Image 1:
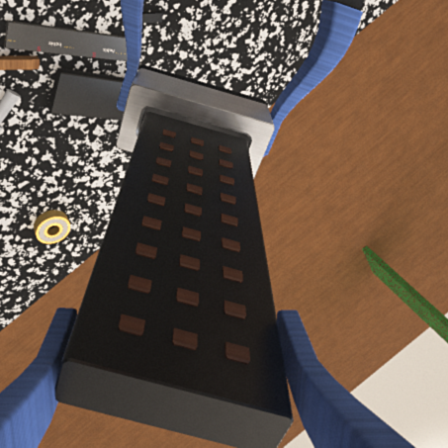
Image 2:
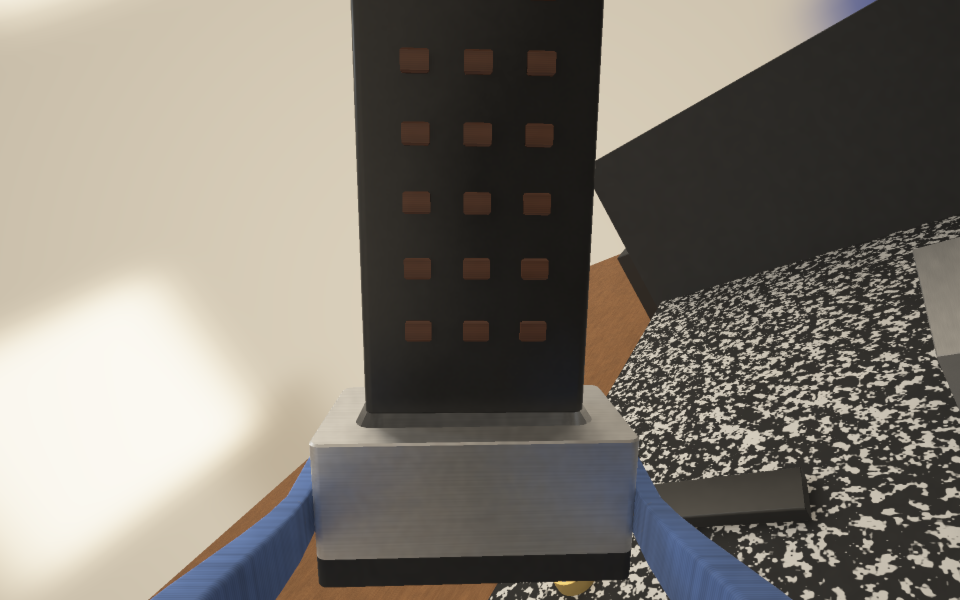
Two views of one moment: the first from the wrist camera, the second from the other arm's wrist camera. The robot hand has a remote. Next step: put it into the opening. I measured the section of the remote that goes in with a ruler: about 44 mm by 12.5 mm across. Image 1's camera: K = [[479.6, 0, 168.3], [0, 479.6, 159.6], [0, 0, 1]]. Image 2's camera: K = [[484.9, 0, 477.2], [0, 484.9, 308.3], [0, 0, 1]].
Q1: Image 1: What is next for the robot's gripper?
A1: It's lined up and straight, so guide it straight in.
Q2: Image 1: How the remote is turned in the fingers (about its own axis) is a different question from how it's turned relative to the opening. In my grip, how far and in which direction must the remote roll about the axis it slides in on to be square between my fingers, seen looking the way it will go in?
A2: 16° counterclockwise
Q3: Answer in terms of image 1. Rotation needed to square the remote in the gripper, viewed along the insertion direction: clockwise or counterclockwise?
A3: Counterclockwise
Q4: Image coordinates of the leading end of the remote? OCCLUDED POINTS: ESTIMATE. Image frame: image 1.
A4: [193, 138]
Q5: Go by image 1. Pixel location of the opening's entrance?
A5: [193, 136]
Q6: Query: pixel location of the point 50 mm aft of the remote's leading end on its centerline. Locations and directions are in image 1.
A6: [188, 201]
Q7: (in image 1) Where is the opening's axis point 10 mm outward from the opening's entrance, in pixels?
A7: [192, 146]
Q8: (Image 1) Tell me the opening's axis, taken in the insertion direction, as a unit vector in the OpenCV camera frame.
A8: [0.07, -0.44, 0.89]
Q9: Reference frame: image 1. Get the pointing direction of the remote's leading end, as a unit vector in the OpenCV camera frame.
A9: [0.08, -0.45, 0.89]
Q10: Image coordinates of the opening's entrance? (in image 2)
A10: [474, 410]
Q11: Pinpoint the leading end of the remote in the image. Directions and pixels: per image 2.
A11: [474, 401]
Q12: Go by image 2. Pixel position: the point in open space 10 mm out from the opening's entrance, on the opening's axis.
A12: [474, 365]
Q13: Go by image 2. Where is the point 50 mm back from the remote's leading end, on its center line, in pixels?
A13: [476, 156]
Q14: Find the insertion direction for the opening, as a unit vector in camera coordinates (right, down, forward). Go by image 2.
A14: [0.00, 0.98, 0.19]
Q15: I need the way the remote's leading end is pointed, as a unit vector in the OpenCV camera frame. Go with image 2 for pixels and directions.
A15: [-0.01, 0.98, 0.19]
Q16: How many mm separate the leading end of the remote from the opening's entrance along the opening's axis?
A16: 1.9 mm
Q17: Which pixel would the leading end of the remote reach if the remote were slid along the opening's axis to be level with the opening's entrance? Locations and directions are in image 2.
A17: [474, 410]
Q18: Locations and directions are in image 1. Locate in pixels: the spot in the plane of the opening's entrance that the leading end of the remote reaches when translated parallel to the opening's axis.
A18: [193, 136]
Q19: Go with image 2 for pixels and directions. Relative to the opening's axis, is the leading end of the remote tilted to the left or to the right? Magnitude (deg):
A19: 0°
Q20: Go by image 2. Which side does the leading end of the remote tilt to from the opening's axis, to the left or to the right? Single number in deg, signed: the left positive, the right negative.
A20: 0
